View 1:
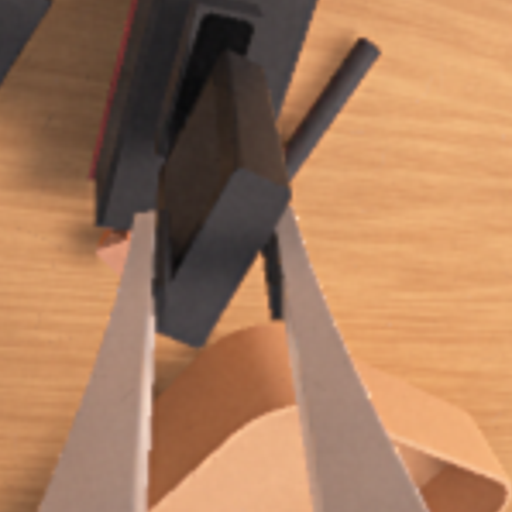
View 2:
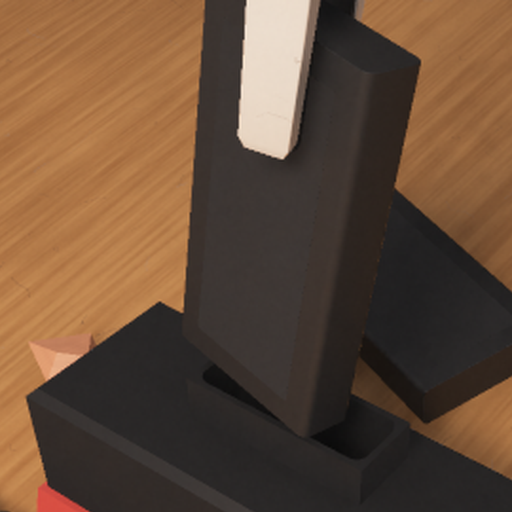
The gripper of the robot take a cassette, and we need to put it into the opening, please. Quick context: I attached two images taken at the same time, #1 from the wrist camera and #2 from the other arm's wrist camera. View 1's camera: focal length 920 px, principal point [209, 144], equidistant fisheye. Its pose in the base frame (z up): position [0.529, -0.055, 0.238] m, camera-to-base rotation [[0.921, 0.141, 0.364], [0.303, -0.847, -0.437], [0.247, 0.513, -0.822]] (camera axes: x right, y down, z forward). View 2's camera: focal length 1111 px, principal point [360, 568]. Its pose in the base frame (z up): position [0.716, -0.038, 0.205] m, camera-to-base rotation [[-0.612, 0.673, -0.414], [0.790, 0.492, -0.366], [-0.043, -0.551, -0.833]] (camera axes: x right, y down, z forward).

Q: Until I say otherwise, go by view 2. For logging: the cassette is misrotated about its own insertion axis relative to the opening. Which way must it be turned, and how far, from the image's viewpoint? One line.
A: counterclockwise 12 degrees

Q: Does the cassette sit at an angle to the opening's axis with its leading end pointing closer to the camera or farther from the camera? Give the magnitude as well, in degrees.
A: Closer, 3 deg

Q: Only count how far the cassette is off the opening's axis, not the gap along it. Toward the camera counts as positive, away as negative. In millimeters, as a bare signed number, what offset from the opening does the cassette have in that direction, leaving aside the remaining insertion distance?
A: -2.9

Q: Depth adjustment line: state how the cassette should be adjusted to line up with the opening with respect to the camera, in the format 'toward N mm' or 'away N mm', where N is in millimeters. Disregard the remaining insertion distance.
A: toward 2.9 mm

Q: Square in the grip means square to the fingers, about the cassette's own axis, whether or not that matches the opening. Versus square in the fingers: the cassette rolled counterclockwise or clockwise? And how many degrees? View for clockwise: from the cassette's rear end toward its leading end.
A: Clockwise, 29 deg
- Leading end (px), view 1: [210, 123]
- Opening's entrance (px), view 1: [208, 89]
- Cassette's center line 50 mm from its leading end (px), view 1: [215, 216]
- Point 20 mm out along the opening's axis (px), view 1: [218, 127]
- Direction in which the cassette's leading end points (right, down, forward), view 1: [-0.02, -0.40, 0.92]
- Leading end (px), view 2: [261, 374]
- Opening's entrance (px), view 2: [297, 400]
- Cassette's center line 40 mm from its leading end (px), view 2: [287, 186]
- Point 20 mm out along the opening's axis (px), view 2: [296, 318]
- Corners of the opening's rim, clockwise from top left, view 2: [196, 377], [240, 343], [400, 424], [359, 463]
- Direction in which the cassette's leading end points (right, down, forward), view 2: [-0.17, 0.67, 0.72]
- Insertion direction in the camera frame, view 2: [-0.04, 0.64, 0.77]
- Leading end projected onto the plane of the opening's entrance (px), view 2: [262, 391]
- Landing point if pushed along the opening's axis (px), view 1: [208, 115]
